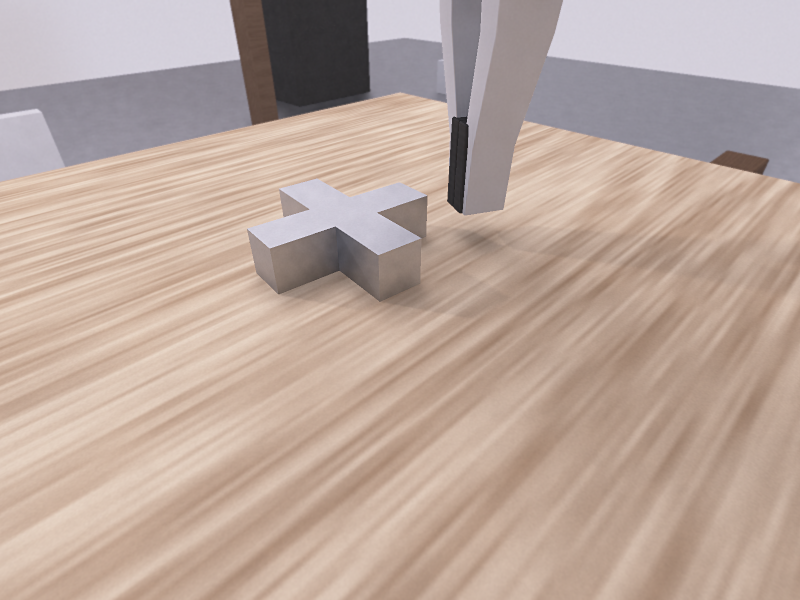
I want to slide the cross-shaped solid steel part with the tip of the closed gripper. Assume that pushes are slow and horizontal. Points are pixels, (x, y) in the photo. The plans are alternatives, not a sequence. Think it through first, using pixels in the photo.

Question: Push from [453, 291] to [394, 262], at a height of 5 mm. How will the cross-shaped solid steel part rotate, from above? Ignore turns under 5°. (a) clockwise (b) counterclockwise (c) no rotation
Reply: Center of mass: [344, 232]
Looking along the push, its line passes 3 mm right of the center of mass.
That leaves almost no lever to turn it.
Answer: c

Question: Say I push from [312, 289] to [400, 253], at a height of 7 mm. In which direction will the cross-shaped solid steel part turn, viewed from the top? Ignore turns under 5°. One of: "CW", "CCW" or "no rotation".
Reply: Center of mass: [344, 232]
Looking along the push, its line passes 24 mm right of the center of mass.
Pushing on the right turns it counterclockwise.
Answer: CCW

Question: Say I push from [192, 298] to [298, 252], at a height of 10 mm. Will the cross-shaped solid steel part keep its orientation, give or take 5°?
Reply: Center of mass: [344, 232]
Looking along the push, its line passes 1 mm right of the center of mass.
That leaves almost no lever to turn it.
Answer: Yes
